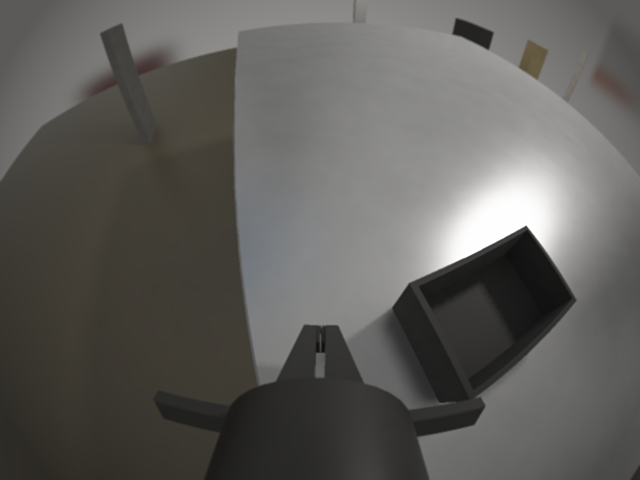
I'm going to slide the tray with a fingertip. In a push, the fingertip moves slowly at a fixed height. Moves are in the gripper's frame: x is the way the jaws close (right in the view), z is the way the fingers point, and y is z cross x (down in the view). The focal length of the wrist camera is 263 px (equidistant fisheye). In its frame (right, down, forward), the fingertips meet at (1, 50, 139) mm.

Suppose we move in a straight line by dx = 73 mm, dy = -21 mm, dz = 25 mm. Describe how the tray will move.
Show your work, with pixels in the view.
The push goes from (321, 330) to (435, 277).
In the view, it goes mostly right.
The center of mass is at (491, 309). Projected to the push's height, it's at (498, 304).
The push's line passes above the center of mass.
Pushing right, above the center of mass, turns it clockwise.
Answer: It slides, and turns clockwise by about 15° (seen from above).

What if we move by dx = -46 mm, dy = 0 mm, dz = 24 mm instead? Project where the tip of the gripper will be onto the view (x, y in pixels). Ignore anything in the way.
(250, 306)

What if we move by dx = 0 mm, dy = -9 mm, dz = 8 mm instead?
(321, 309)

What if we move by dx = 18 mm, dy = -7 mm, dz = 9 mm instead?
(352, 311)
